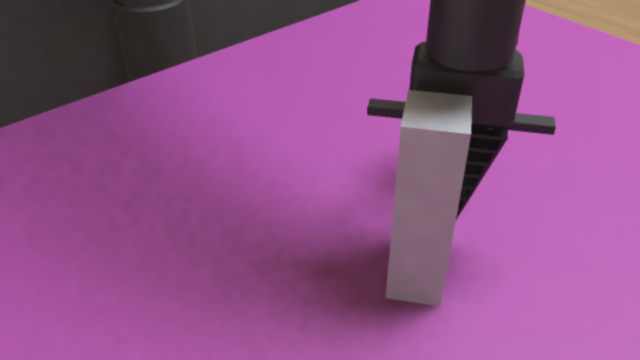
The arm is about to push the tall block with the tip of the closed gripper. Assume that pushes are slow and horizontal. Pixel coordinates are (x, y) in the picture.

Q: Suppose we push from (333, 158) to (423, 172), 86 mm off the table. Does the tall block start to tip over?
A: Yes
